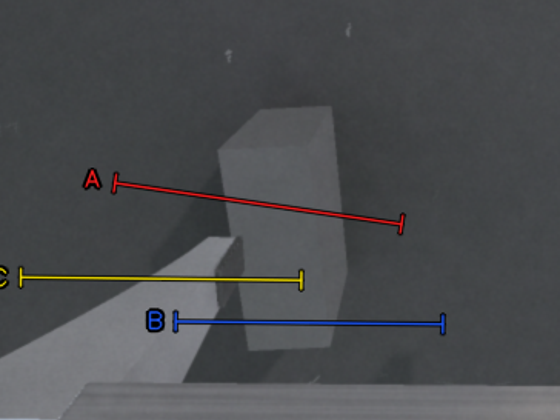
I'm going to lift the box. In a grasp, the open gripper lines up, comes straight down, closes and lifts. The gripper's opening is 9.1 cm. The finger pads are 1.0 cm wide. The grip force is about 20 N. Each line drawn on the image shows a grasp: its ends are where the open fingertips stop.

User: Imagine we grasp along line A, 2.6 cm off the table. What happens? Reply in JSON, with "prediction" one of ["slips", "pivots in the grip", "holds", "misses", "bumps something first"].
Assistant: {"prediction": "holds"}
